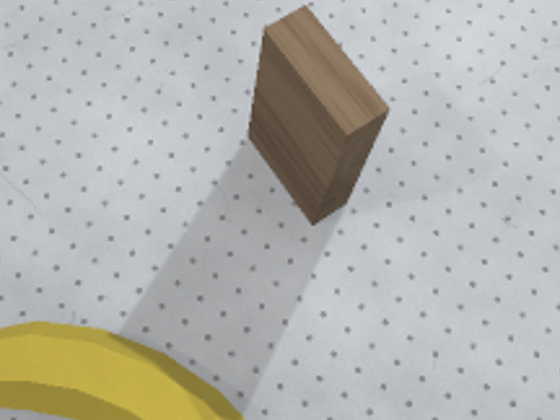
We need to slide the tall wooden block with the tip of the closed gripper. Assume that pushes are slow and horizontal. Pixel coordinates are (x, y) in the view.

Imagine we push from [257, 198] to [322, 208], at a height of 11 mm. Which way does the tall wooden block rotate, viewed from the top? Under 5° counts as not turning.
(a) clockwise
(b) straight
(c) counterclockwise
c
